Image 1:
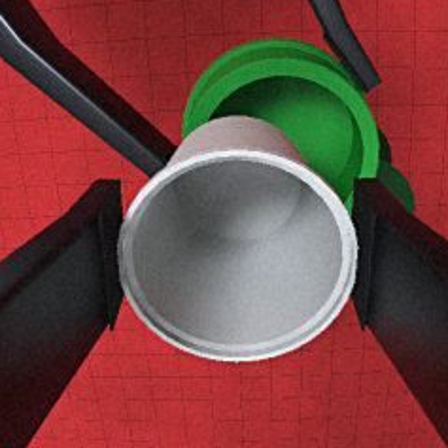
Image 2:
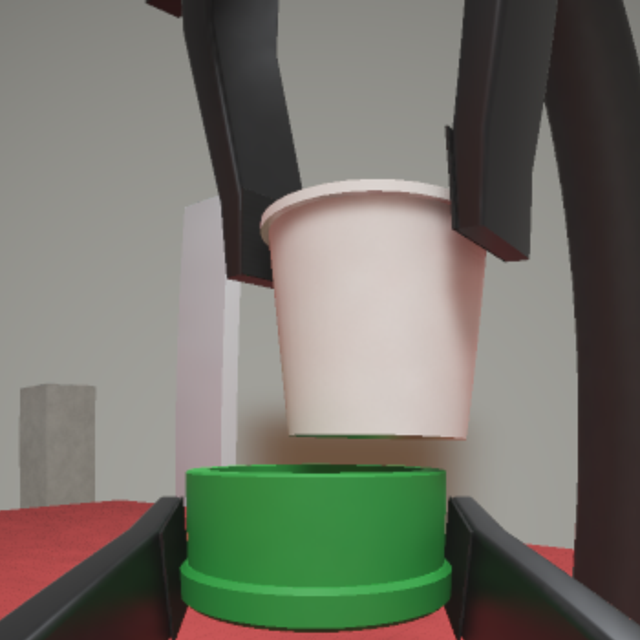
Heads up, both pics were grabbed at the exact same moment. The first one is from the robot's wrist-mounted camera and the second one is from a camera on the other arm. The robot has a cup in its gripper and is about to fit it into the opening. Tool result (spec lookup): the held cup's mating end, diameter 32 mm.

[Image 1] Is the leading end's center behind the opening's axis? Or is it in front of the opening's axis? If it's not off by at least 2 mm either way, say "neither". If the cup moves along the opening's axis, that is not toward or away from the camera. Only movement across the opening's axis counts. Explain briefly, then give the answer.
Image 1: leading end at x=237, y=181, opening at x=282, y=156
Image 2: leading end at x=377, y=437, opening at x=316, y=468
Let g be the gap along the axis, d the offset away from image 1's camera, and s the offset to the right in image 1
s ≈ -11.2 mm
In image 1 it looks 3.6 mm out along the axis: 0.33 g + 0.94 d + 0.1 s = 3.6
In image 2 it looks 5.7 mm out along the axis: 1.0 g + 0.03 d + 0.02 s = 5.7
Solving: g = 5.8 mm, d = 3.0 mm
Answer: Behind
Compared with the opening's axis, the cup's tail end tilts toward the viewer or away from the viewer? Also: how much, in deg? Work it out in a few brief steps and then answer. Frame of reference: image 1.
Leading end at x=237, y=181
30 mm back along its center line: x=237, y=240
If it were straight, that would be at x=237, y=237
The difference has a component of 2.6 px away from the viewer
At about 4.68 px/mm, that's 2.6 / 4.68 = 0.6 mm
Its tail end leans asin(0.6 / 30) = 1° that way, so its leading end points toward the viewer
Answer: 1 degree away
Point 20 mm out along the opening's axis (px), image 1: x=288, y=187
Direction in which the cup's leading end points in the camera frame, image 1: [0.03, -0.44, 0.90]
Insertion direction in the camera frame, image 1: [0.03, -0.42, 0.91]
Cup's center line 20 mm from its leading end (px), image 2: x=378, y=328
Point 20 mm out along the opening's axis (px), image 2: x=316, y=360
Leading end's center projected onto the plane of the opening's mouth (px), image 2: x=377, y=469
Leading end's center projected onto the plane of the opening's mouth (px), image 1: x=237, y=173
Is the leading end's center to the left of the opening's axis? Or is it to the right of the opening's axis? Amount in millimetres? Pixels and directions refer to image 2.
11.2 mm right
